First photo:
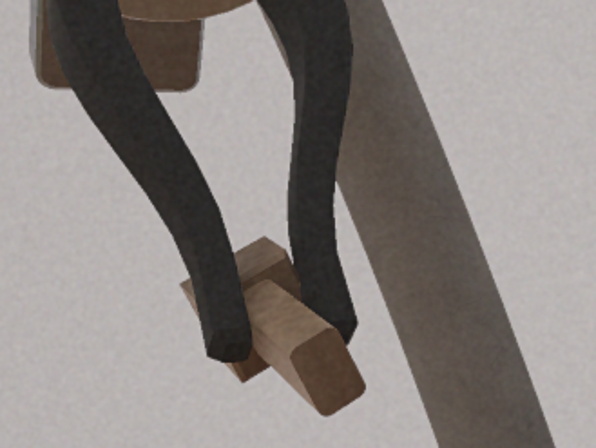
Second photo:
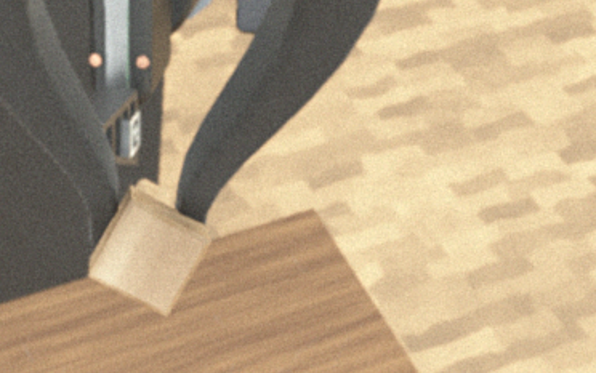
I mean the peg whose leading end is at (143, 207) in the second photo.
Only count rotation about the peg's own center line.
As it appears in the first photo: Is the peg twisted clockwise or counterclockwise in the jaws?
counterclockwise
